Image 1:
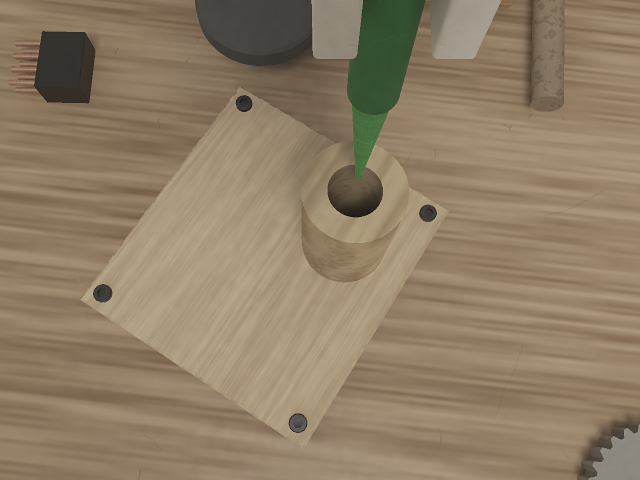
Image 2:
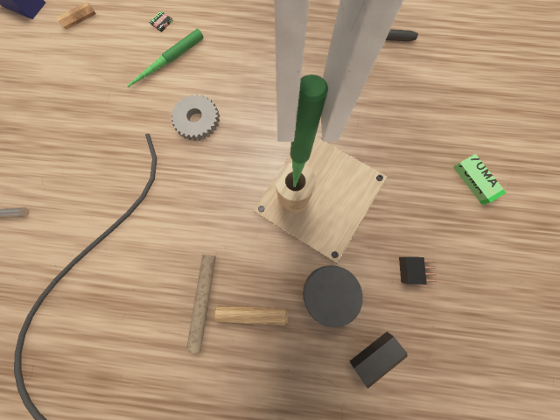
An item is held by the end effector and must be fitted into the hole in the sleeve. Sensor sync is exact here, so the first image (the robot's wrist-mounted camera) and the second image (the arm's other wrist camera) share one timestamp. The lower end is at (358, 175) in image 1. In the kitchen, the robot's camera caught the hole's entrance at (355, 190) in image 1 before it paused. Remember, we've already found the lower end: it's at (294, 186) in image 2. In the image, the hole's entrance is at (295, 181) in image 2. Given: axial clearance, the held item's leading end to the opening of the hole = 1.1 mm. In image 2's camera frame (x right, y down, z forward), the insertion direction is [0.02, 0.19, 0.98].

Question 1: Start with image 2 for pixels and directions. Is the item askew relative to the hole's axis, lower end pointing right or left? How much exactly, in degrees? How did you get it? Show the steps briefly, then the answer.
Lower end at (294, 186)
50 mm back along its center line: (300, 151)
If it were straight, that would be at (298, 155)
The difference has a component of 1.9 px right
At about 2.1 px/mm, that's 1.9 / 2.1 = 0.9 mm
Its back end leans asin(0.9 / 50) = 1° that way, so its lower end points left
Answer: Left, 1°
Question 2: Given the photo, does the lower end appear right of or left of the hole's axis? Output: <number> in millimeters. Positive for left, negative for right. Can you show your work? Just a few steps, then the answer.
Lower end at (294, 186), hole at (295, 181)
Gap along the axis ≈ 1.1 mm
Pushed straight in, it lands at (294, 186)
Its miss has a component of 0.4 px left
Scale that way ≈ 1.46 px/mm
Offset = 0.4 / 1.46 = 0.3 mm
Answer: 0.3
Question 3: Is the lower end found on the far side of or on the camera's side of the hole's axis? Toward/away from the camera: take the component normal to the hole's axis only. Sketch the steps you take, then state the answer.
Image 2: lower end at (294, 186), hole at (295, 181)
Image 1: lower end at (358, 175), hole at (355, 190)
Let g be the gap along the axis, d the offset away from image 2's camera, and s the offset to the right in image 2
s ≈ -0.3 mm
In image 2 it looks -3.4 mm out along the axis: 0.31 g + 0.95 d = -3.4
In image 1 it looks 4.0 mm out along the axis: 0.35 g - 0.93 d - 0.08 s = 4.0
Solving: g = 1.0 mm, d = -3.9 mm
Answer: Camera's side
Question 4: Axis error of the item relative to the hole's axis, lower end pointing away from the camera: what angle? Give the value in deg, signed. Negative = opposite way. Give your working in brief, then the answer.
If it were straight, the item would be seen about 17° from end-on
It's seen about 19° from end-on
Its back end leans 19 - 17 = 2° away from the camera, so its lower end points towards the camera
Answer: -2
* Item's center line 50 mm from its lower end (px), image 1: (374, 83)
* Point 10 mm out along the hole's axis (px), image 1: (358, 176)
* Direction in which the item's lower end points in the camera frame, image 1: [0.00, 0.23, 0.97]
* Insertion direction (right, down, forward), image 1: [-0.02, 0.27, 0.96]
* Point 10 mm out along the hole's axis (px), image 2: (296, 176)
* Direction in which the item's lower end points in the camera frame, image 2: [0.00, 0.23, 0.97]
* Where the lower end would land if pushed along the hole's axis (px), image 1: (358, 176)
